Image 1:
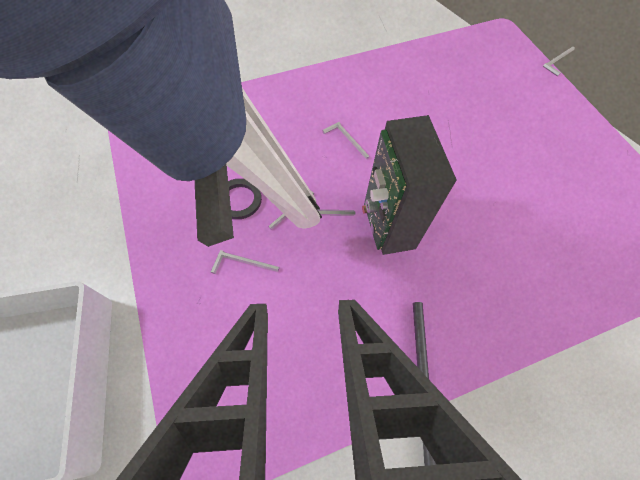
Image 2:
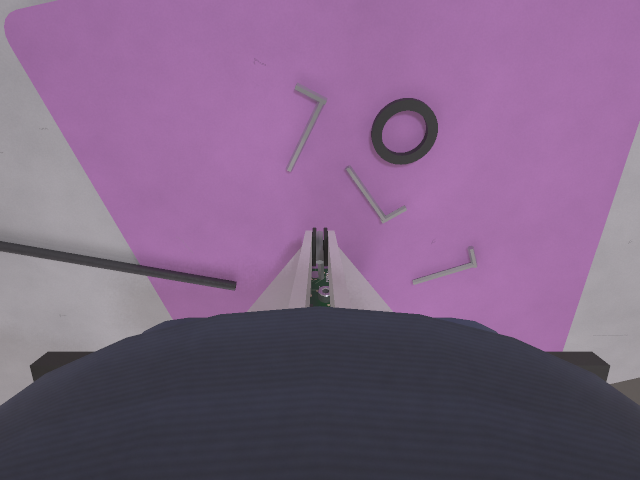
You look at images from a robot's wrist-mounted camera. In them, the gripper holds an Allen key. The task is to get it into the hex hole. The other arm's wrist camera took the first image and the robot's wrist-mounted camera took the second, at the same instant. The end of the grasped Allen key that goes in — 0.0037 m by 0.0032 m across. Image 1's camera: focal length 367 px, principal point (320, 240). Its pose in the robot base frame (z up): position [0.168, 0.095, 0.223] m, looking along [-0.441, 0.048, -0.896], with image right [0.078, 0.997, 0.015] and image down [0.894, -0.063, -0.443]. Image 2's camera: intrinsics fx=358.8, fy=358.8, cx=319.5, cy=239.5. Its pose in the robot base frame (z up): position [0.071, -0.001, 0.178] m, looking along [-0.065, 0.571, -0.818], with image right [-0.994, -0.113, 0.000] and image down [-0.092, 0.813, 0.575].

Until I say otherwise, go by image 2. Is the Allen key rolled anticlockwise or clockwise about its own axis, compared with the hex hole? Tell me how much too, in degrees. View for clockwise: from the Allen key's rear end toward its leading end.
Can't tell exactly from this view: somewhere between 38° clockwise and 14° anticlockwise. A closer look or another angle would help.
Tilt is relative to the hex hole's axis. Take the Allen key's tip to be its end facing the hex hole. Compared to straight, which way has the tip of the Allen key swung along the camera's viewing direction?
Away from the camera
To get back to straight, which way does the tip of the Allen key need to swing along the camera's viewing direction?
Toward the camera
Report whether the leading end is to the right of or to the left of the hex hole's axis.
Left
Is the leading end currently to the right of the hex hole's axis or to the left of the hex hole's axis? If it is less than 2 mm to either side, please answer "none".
Left
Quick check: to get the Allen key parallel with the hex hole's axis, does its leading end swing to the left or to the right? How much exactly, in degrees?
1° left
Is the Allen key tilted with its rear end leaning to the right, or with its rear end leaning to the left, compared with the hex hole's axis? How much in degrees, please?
1° left
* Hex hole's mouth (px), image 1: (367, 206)
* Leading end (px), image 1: (354, 213)
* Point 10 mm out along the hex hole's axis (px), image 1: (351, 208)
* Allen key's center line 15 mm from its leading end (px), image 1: (332, 212)
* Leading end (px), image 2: (321, 277)
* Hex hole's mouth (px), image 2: (325, 290)
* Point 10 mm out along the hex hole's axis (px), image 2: (325, 277)
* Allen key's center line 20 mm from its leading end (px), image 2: (320, 258)
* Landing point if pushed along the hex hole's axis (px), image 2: (321, 289)
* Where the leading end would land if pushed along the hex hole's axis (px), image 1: (368, 210)
